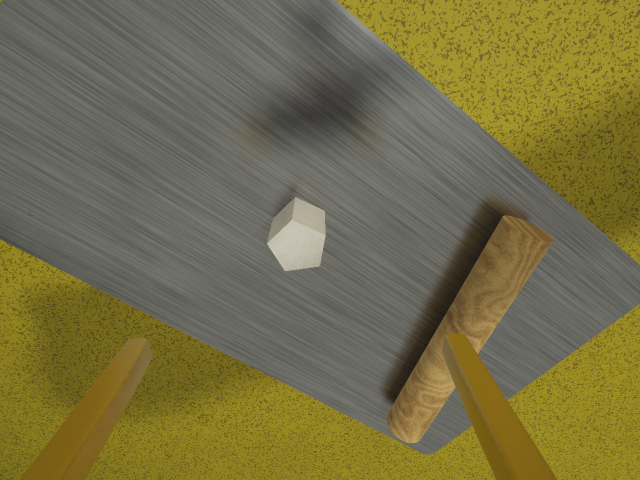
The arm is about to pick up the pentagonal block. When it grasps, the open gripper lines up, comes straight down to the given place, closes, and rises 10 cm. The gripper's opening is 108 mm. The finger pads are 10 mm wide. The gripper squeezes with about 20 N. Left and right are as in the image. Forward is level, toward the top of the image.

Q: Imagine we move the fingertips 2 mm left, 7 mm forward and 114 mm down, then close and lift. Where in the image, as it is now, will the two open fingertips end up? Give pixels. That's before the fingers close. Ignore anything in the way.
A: (214, 208) and (390, 205)

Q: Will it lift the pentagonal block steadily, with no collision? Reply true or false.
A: false
